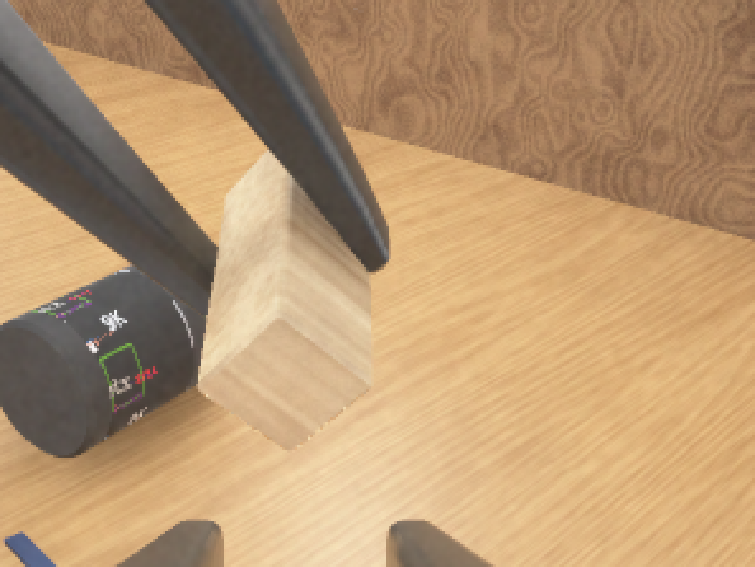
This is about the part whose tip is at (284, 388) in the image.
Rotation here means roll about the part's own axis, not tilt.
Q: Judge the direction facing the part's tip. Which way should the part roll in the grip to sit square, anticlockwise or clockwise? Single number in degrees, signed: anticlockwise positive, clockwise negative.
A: -11
